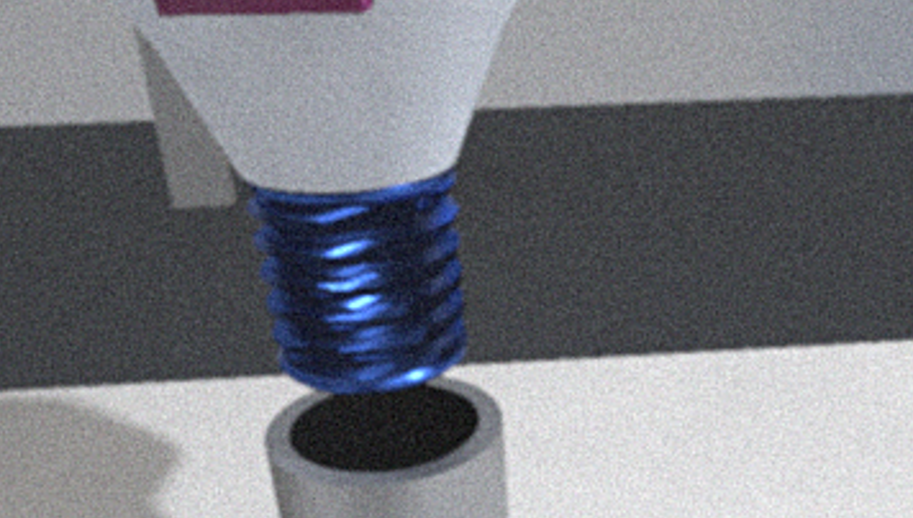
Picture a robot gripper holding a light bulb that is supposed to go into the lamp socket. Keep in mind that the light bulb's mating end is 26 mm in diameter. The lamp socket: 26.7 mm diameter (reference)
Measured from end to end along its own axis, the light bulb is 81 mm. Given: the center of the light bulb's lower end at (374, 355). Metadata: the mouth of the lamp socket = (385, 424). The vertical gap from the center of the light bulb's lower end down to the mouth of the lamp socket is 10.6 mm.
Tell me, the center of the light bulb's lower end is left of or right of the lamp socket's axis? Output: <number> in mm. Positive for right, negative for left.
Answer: -0.3
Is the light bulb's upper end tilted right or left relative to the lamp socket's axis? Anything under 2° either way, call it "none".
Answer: none
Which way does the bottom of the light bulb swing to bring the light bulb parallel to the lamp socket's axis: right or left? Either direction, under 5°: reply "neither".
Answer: neither
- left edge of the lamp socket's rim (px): (288, 435)
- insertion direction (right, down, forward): [0.01, 0.86, 0.51]
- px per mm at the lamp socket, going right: 7.2
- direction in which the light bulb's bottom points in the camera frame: [0.01, 0.86, 0.52]
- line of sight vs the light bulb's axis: 66°
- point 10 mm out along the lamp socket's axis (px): (377, 359)
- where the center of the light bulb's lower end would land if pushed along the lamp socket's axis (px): (383, 424)
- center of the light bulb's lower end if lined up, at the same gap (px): (376, 355)
